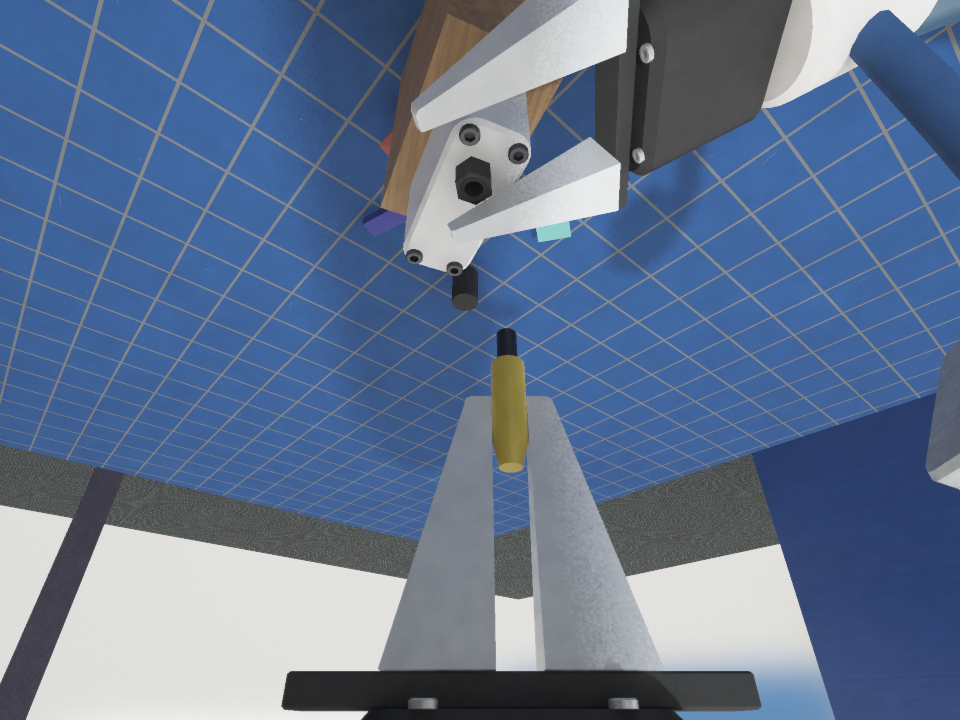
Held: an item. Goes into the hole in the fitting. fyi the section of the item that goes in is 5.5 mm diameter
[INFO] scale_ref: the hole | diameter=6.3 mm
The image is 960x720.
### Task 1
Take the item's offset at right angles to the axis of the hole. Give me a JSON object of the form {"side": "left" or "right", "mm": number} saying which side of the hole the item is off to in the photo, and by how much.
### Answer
{"side": "right", "mm": 9}

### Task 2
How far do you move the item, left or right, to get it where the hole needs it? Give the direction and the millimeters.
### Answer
9 mm left

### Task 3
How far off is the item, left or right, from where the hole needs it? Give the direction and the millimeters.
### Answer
9 mm right

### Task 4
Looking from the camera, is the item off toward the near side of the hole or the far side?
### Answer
Far side
